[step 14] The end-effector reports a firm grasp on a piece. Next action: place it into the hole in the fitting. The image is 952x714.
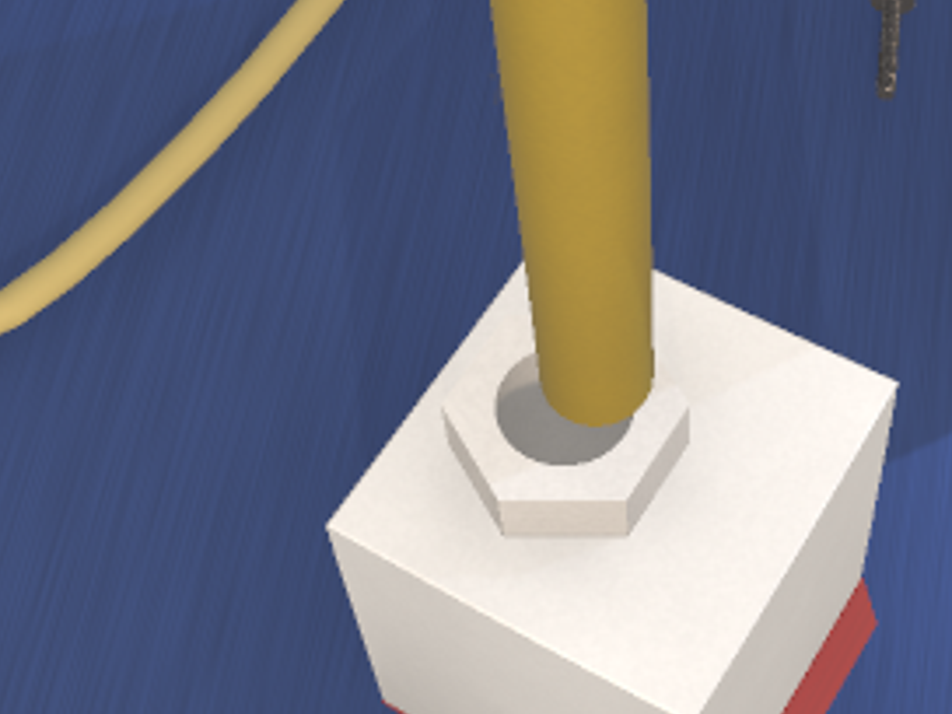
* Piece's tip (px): [596, 374]
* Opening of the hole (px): [564, 404]
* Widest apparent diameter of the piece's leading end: 114 px
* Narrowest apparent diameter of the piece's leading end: 102 px
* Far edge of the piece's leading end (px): [592, 324]
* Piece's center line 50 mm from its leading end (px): [576, 103]
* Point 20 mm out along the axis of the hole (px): [555, 298]
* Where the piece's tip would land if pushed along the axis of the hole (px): [597, 388]
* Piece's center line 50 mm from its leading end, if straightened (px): [576, 59]

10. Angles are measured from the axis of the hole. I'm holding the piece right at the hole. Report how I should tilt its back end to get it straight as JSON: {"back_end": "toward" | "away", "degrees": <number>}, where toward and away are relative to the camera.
{"back_end": "away", "degrees": 5}

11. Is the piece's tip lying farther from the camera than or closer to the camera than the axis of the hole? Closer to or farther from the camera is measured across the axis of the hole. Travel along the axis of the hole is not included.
Farther

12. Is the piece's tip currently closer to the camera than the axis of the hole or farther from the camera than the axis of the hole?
Farther
